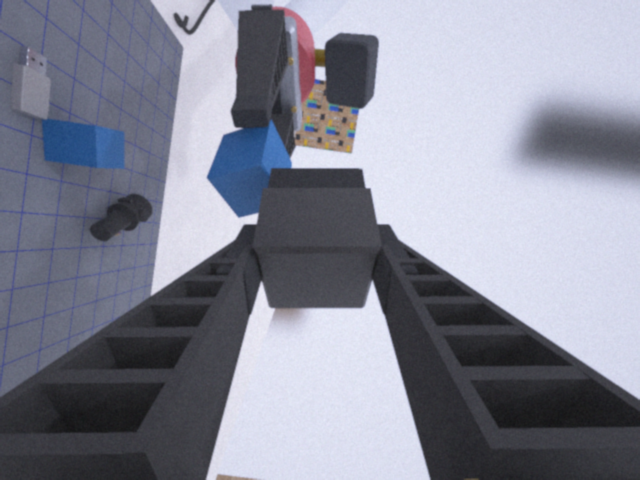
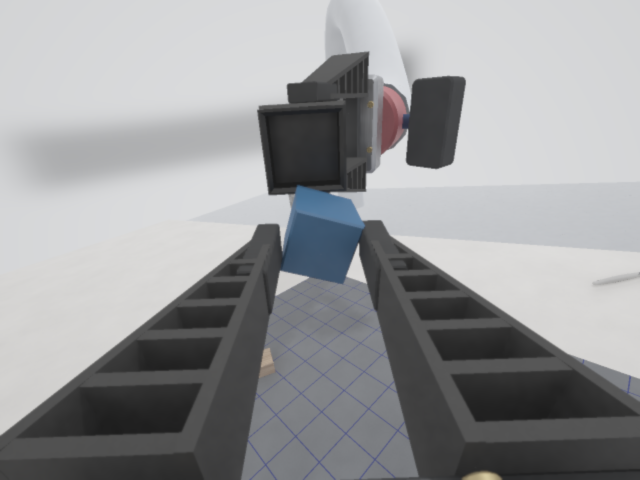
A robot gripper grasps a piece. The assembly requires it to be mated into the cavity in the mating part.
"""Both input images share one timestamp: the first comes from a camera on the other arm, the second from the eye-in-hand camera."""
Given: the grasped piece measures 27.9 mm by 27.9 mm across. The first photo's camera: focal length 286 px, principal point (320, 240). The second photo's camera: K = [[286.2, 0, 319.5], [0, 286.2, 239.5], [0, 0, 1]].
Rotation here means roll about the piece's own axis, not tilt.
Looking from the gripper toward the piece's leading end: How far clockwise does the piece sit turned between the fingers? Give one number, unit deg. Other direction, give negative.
17.7
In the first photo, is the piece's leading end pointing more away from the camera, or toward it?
toward
